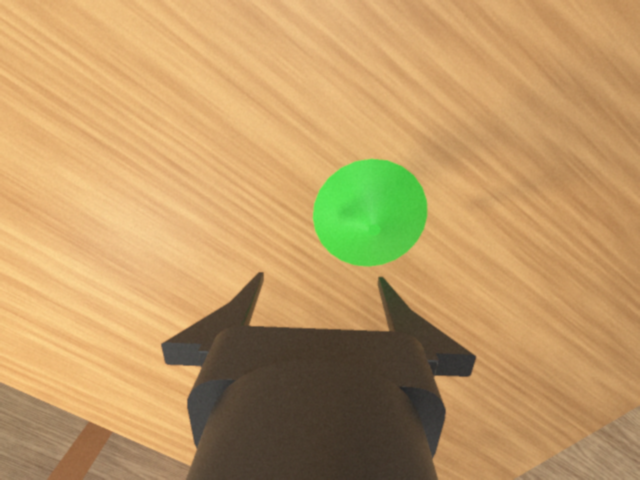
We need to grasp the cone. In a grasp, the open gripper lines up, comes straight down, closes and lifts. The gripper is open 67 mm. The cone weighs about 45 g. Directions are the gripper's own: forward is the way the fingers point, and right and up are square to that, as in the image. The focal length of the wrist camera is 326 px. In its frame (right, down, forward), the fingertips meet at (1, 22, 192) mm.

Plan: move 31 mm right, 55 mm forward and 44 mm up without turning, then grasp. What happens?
It slips out of the fingers as they lift.

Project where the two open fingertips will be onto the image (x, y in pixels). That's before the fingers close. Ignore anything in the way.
(320, 181) and (418, 184)

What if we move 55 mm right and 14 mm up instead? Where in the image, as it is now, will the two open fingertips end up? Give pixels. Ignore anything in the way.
(359, 258) and (477, 262)

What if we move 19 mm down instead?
(265, 302) and (374, 306)

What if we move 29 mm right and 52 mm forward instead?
(315, 241) and (406, 244)

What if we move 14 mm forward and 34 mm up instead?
(265, 213) and (380, 217)

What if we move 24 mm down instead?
(265, 309) and (373, 314)

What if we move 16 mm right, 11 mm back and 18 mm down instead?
(289, 313) and (404, 317)

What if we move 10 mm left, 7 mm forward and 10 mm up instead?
(248, 254) and (361, 258)
